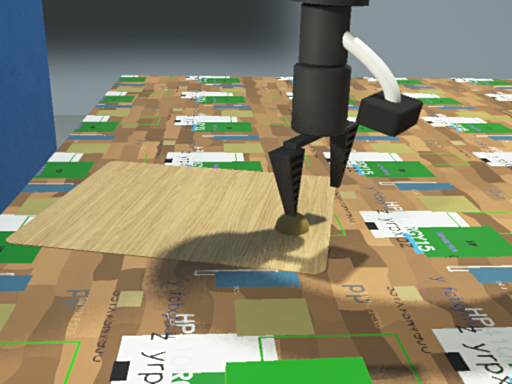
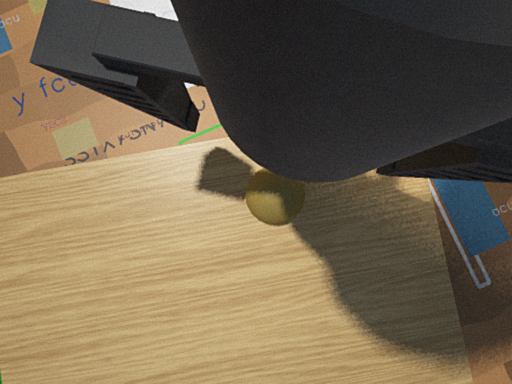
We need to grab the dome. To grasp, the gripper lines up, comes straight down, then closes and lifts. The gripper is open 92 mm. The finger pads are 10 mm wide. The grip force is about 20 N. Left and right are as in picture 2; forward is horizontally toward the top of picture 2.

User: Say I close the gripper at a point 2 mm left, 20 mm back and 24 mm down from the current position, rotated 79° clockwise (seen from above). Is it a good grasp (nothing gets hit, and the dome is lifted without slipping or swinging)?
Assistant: No.
